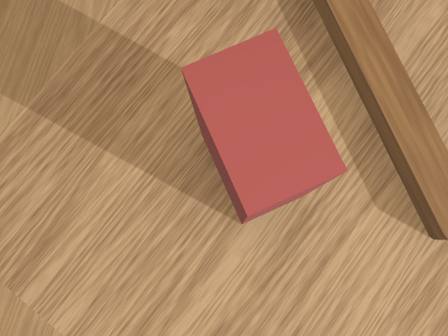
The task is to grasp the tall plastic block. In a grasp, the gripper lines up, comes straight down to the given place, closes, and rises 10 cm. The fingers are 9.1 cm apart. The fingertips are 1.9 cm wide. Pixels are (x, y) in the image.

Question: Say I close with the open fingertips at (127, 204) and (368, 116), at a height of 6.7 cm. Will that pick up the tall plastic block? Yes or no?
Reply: Yes
